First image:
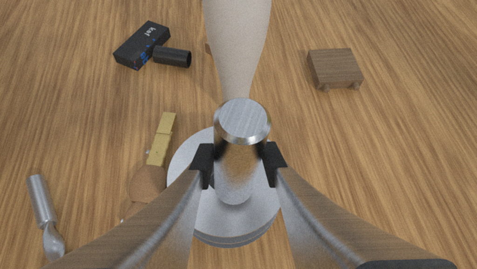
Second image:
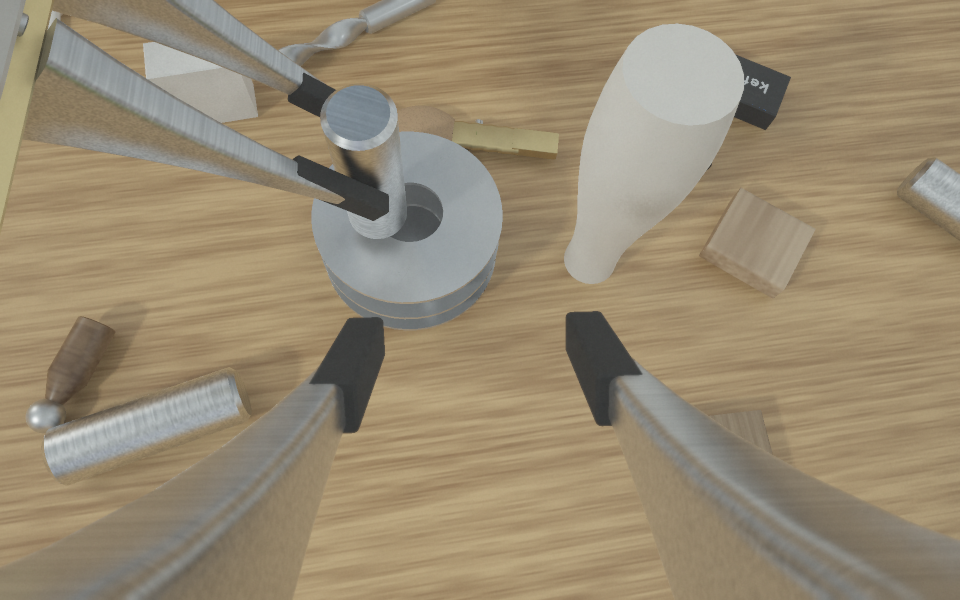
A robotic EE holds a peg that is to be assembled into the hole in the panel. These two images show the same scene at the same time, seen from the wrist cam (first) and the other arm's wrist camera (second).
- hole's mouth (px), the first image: (226, 173)
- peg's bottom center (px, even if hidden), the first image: (233, 187)
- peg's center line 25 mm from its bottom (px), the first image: (235, 169)
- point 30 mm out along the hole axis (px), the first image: (225, 150)
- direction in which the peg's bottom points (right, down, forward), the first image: [-0.07, 0.53, 0.84]
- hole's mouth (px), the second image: (410, 211)
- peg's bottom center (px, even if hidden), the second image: (378, 213)
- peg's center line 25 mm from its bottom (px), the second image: (372, 184)
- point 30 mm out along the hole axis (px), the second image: (406, 172)
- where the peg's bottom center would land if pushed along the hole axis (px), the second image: (379, 221)
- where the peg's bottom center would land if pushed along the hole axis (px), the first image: (233, 191)

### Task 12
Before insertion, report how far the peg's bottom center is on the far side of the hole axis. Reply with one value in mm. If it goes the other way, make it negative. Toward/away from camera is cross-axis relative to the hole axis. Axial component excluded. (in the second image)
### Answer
-3

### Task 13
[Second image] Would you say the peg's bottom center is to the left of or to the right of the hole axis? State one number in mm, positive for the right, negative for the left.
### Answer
-12

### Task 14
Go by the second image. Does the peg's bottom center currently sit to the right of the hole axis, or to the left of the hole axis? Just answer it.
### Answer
left

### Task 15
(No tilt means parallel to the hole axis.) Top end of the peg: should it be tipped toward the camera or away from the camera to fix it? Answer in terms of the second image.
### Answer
away

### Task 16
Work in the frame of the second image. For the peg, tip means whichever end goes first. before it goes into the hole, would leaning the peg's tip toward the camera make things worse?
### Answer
no

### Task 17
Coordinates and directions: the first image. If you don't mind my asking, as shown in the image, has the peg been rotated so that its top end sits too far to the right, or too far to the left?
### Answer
Its top end sits 3° too far to the right.

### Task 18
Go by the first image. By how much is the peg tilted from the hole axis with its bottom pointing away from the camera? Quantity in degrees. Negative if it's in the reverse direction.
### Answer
0
